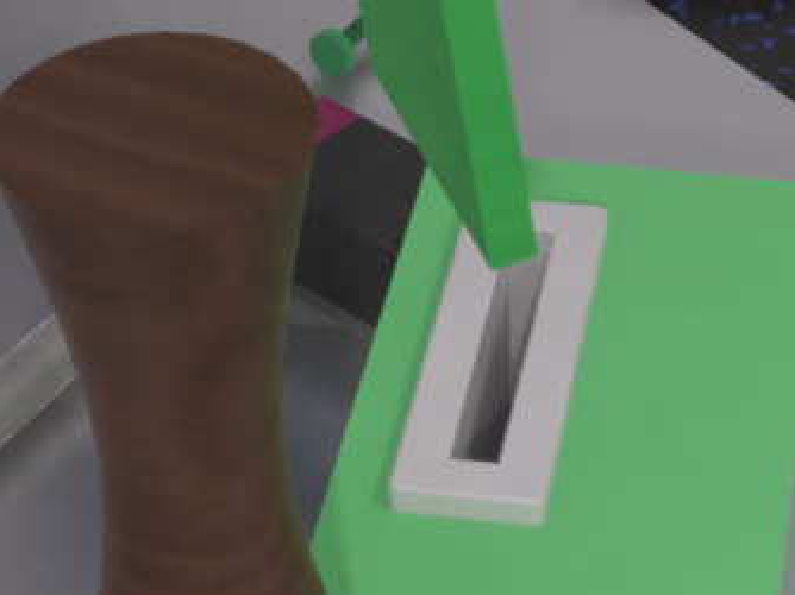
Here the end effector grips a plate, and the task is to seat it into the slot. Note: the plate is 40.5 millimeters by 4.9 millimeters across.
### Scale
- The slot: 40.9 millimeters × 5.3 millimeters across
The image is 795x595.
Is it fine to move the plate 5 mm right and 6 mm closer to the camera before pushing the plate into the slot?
Not yet. That move goes the wrong way. Tilt the plate's rear end 8° right, pivoting on its tip. Twist it 28° clockwise, as seen from its rear end. Move the plate 5 mm right and 6 mm farther from the camera. Then guide it straight in.
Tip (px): (451, 160)
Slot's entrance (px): (504, 338)
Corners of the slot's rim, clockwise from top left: (509, 225), (554, 229), (498, 461), (448, 456)
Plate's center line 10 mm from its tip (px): (435, 76)
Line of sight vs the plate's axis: 57°
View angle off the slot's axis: 51°
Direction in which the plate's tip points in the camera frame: [0.16, 0.69, 0.71]
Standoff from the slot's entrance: 28 mm
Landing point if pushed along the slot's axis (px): (456, 373)
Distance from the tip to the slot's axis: 8 mm
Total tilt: 8°
